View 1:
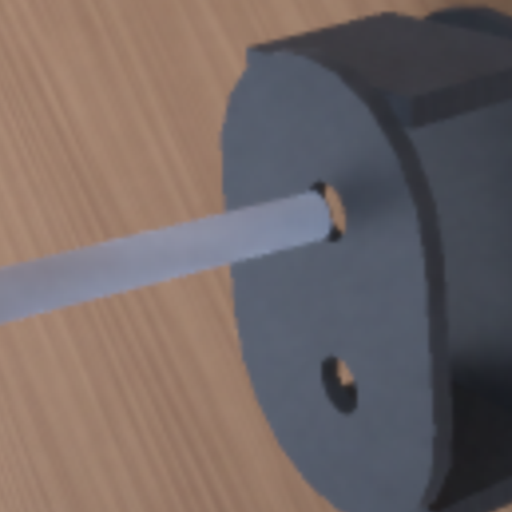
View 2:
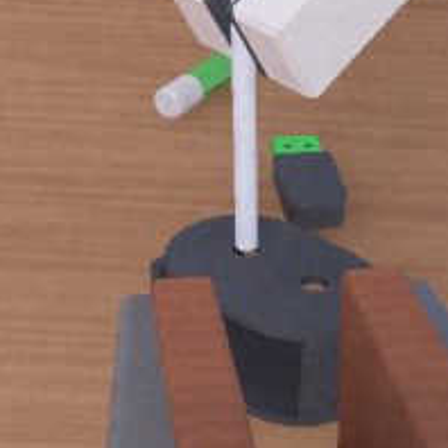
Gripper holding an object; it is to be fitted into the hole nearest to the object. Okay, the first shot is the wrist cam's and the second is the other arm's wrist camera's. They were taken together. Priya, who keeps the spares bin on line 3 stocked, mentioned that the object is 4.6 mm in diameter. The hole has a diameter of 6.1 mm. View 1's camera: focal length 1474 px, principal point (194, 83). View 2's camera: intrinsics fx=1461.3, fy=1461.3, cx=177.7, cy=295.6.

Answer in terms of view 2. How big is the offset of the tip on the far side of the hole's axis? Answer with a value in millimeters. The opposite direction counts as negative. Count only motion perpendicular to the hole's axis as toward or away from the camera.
-0.3
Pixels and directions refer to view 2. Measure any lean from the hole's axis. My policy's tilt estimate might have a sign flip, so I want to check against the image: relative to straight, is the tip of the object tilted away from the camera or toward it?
The tip is tilted toward the camera.
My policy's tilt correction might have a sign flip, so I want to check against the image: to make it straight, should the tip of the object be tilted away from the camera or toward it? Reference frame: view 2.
The tip should be tilted away from the camera.
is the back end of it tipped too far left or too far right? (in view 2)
left
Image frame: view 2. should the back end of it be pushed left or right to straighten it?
right
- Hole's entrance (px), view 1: (326, 211)
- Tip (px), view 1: (323, 213)
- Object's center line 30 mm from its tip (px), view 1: (43, 284)
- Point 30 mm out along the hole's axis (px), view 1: (47, 303)
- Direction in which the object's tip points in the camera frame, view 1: [0.85, -0.16, 0.51]
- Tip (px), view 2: (246, 248)
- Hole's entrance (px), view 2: (246, 248)
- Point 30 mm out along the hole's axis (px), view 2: (251, 121)
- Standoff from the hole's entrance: 0.3 mm
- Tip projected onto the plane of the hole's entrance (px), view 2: (246, 249)
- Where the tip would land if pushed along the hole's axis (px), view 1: (325, 213)
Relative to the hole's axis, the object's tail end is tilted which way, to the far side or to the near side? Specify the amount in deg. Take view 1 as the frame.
Near side, 2°
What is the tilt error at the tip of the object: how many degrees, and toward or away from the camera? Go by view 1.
2° away from the camera
